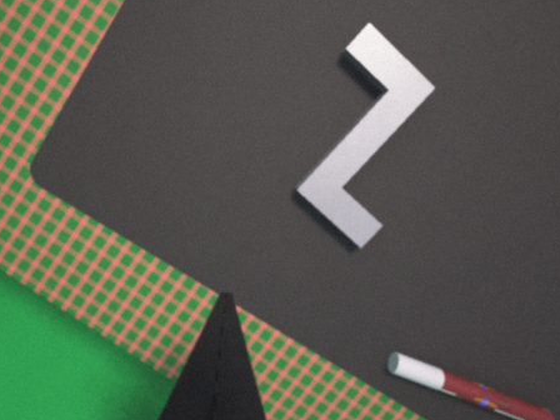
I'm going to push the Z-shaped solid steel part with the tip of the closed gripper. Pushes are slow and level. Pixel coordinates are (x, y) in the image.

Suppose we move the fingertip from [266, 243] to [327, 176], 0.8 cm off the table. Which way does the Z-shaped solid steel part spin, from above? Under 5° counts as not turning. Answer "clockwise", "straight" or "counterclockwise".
straight
